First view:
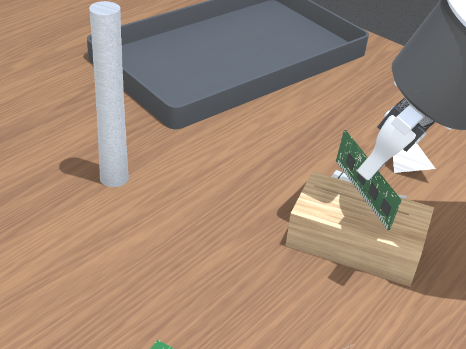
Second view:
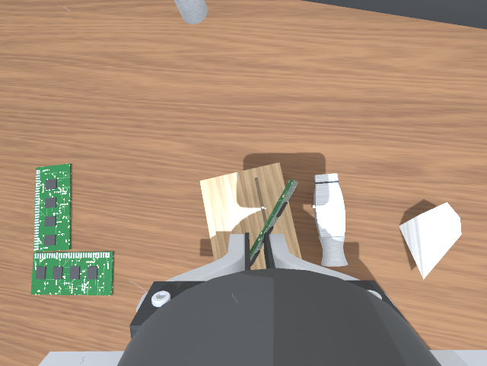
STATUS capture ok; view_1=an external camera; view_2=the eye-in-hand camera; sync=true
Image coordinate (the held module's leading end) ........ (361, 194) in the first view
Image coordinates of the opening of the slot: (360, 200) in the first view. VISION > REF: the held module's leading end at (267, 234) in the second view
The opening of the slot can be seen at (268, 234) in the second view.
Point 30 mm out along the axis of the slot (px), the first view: (369, 165)
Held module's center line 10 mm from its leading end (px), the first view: (364, 184)
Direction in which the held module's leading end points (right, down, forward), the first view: [-0.07, 0.67, 0.74]
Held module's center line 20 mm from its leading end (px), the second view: (259, 241)
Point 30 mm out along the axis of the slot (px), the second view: (264, 238)
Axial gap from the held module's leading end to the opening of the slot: 5.0 mm
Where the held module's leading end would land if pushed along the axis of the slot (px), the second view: (268, 233)
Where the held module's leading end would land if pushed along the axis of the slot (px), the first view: (360, 200)

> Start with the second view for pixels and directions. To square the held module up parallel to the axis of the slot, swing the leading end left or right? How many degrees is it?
6.9 degrees left

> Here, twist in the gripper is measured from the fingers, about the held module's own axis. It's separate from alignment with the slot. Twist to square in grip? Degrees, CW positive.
-29.8°

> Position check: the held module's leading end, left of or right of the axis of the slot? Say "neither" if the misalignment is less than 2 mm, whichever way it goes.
neither

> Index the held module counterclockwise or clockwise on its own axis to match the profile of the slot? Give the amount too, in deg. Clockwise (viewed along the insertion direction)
42.1 degrees counterclockwise

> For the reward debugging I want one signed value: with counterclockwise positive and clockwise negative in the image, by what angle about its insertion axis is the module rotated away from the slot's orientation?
-42.1°

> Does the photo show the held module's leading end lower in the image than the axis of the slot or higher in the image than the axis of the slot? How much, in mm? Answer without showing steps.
0.1 mm higher

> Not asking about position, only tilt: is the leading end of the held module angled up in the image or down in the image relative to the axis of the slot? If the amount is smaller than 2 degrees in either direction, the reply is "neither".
Up
